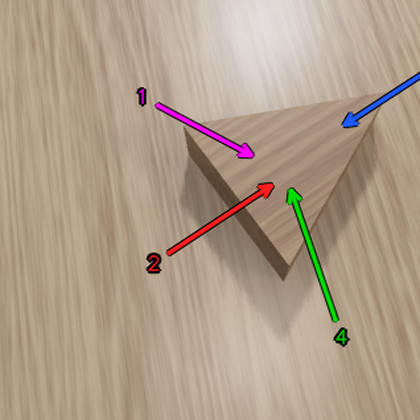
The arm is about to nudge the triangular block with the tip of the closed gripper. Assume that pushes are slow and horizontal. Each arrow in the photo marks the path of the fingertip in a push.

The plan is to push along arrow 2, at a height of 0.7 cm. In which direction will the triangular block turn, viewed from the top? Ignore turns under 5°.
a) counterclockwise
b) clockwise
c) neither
c
